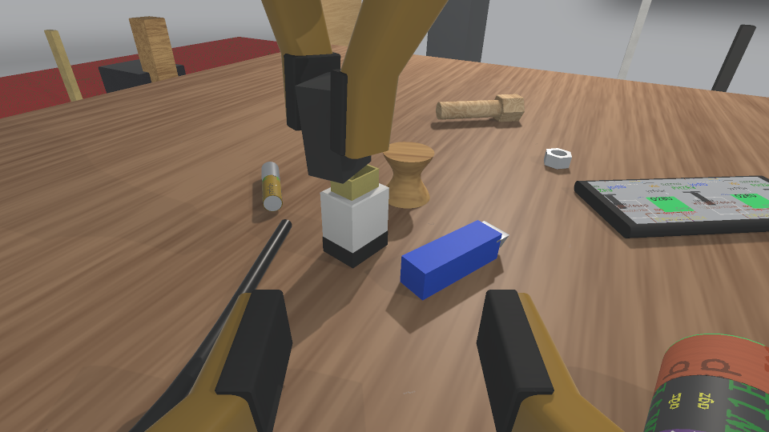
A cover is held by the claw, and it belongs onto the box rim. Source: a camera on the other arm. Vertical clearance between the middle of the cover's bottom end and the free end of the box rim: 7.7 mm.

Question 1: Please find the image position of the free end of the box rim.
[354, 170]

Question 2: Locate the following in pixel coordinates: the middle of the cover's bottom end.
[340, 168]

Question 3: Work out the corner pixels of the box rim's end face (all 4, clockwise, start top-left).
[330, 172], [358, 160], [379, 168], [351, 181]

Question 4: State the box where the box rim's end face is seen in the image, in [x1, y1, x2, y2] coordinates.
[330, 160, 379, 181]

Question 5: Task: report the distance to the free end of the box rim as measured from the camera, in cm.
17.4 cm

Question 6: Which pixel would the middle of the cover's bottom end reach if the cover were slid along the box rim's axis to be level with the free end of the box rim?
[341, 186]

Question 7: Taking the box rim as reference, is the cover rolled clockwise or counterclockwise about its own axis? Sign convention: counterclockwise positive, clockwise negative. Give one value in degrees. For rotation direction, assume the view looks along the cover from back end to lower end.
12

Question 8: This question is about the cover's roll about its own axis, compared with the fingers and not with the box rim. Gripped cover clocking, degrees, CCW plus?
+20°

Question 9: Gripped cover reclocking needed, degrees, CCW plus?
-20°

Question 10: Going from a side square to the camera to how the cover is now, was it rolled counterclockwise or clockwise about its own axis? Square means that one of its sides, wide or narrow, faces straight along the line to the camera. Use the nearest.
clockwise

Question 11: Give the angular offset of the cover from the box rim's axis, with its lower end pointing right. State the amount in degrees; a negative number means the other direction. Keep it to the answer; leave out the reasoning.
4

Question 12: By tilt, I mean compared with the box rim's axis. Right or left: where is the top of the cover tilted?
left

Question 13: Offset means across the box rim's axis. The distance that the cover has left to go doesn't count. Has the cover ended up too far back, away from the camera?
No

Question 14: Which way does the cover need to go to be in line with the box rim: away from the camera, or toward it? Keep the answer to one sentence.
It needs to go away from the camera.

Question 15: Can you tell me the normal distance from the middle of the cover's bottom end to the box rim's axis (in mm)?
15.3
